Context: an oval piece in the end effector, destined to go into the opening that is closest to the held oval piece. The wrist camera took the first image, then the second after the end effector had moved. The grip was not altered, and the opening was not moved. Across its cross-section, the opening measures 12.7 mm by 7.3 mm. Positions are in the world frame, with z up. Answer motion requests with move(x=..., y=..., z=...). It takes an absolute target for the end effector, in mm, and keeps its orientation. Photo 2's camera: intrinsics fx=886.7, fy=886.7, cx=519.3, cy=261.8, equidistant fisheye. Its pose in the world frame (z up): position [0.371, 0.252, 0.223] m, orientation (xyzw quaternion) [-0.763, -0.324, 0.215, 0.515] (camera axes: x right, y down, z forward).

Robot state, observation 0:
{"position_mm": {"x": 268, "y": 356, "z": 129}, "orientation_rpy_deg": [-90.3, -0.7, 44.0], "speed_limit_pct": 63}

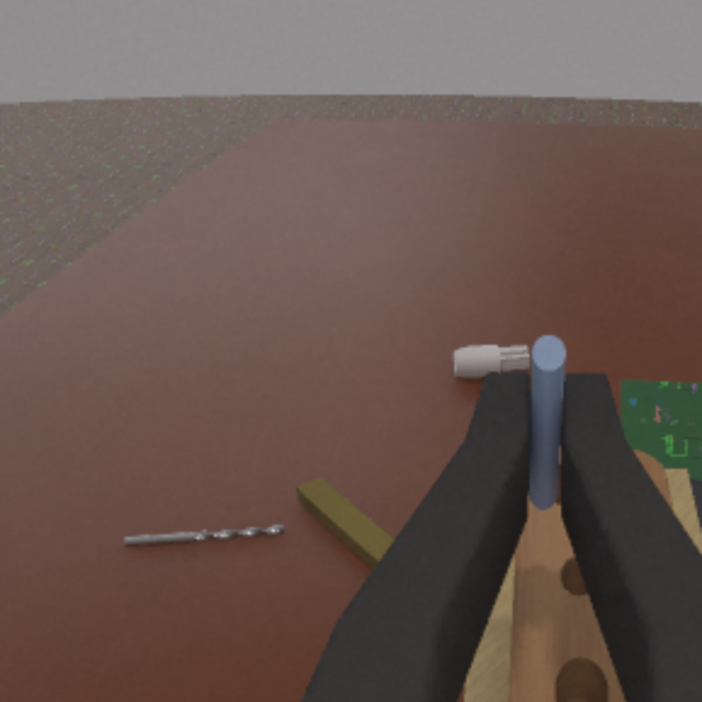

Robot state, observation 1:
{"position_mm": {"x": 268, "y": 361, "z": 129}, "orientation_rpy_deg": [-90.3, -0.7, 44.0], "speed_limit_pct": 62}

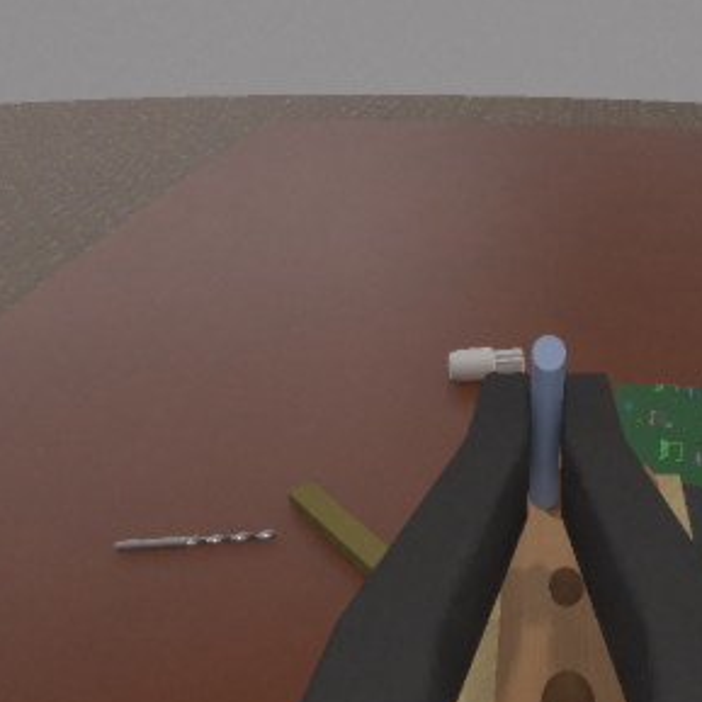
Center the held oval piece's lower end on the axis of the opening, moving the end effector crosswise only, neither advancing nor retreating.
move(x=275, y=362, z=129)
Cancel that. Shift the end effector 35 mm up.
move(x=268, y=361, z=164)
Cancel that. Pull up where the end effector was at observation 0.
{"x": 268, "y": 356, "z": 129}
